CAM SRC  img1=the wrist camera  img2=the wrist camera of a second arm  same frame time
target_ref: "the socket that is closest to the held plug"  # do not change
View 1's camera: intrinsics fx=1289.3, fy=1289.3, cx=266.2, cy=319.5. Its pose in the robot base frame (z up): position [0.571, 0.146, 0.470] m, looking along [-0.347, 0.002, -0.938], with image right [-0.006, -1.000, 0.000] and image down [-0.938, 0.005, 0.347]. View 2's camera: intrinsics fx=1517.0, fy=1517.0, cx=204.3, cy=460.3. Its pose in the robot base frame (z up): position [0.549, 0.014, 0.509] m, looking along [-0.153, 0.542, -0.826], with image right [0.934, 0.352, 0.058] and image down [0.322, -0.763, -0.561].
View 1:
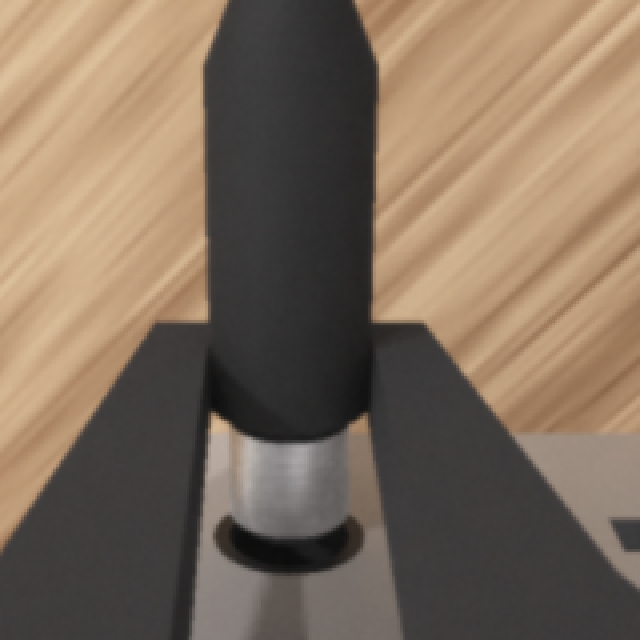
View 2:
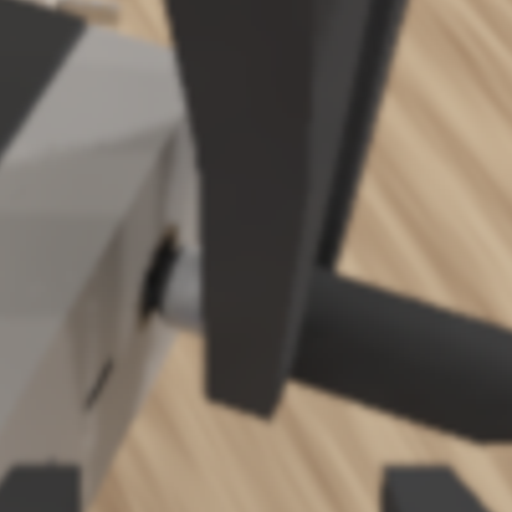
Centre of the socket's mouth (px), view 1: [289, 535]
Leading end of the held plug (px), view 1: [289, 523]
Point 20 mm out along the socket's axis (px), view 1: [290, 358]
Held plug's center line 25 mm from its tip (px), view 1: [290, 297]
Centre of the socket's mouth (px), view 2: [157, 277]
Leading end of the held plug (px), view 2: [166, 279]
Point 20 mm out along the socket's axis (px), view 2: [294, 322]
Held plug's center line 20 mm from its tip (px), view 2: [304, 324]
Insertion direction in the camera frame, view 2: [-0.93, -0.33, 0.16]
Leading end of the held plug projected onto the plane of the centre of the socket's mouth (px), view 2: [157, 276]
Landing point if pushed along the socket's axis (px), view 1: [289, 535]

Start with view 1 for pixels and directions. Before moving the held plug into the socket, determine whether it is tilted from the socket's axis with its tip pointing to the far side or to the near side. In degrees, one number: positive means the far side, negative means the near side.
0

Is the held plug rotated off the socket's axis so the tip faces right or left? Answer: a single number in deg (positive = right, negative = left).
0
